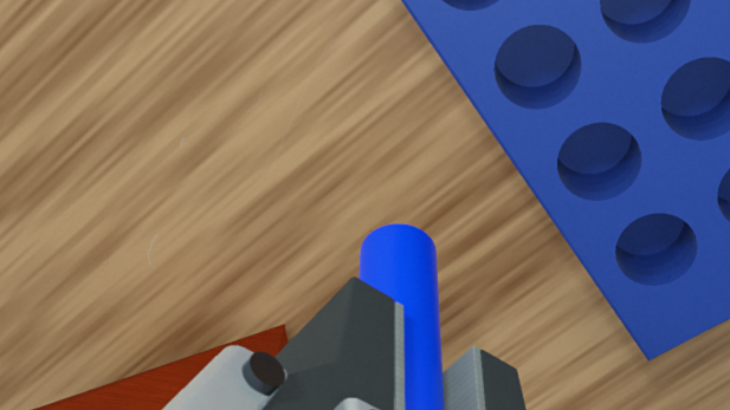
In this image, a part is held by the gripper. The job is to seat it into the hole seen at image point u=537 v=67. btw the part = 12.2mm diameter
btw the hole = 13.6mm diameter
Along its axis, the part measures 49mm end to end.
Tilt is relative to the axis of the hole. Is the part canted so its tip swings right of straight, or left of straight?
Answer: Left
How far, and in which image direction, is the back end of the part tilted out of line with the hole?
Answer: 3° to the right
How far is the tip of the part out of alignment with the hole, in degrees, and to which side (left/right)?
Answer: 3 degrees, left
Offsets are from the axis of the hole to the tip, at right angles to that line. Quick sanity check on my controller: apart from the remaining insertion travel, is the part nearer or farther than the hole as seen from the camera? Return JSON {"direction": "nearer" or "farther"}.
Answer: {"direction": "farther"}
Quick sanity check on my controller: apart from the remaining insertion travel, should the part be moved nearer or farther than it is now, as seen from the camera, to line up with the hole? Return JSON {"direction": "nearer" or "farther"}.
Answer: {"direction": "nearer"}
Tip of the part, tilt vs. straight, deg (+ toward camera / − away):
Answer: 13°
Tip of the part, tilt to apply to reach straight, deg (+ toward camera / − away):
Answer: -13°
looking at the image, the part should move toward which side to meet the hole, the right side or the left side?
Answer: the right side
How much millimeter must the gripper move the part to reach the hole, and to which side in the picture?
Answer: 21.9 mm to the right
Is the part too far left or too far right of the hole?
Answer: left
